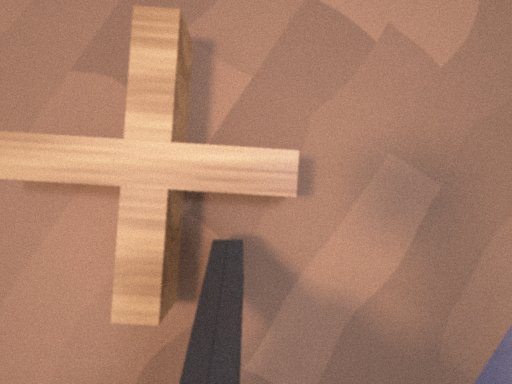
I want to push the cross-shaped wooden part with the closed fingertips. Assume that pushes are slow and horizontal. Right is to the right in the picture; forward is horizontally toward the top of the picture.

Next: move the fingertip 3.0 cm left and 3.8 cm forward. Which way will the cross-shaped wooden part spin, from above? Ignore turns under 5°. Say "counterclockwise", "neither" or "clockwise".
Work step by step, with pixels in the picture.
The push goes from (229, 258) to (163, 174).
In the picture, it goes mostly up.
The center of mass is at (157, 167).
The push's line passes through the center of mass.
Pushing up, through the center of mass, slides it with almost no turn.
Answer: neither

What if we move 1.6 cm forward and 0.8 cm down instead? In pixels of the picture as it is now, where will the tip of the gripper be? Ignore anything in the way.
(230, 222)
